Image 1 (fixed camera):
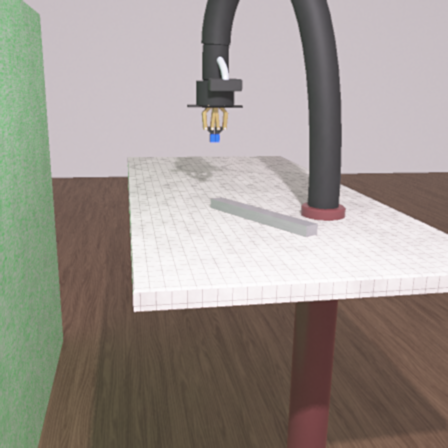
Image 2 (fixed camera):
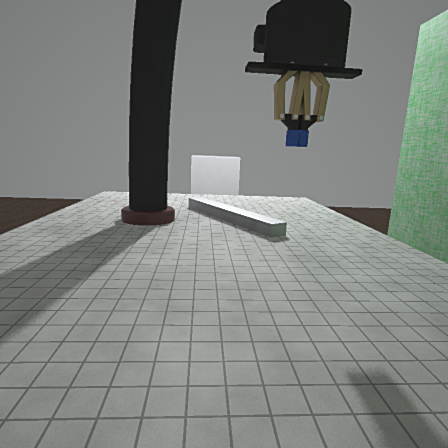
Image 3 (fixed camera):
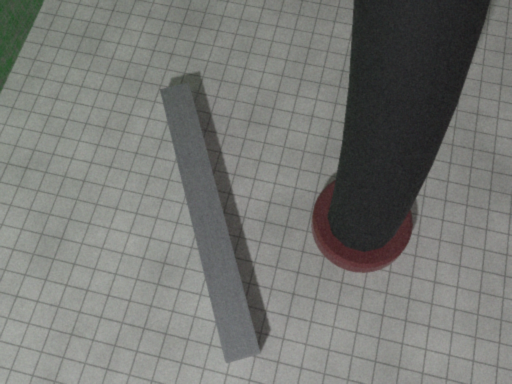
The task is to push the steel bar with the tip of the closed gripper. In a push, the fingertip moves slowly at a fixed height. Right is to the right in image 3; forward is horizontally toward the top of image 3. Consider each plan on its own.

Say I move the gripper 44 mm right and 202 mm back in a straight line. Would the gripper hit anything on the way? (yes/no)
no

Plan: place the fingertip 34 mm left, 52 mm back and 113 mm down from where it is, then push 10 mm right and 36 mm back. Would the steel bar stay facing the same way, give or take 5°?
Yes

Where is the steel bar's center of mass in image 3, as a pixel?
[206, 211]

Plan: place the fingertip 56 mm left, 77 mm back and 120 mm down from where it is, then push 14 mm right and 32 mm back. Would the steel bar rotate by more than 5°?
No

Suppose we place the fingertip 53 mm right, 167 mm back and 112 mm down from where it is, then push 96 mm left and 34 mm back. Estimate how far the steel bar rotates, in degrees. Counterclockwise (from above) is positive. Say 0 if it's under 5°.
29

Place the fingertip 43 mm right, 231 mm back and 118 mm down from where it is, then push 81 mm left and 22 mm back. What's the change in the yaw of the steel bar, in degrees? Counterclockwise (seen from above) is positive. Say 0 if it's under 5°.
-32
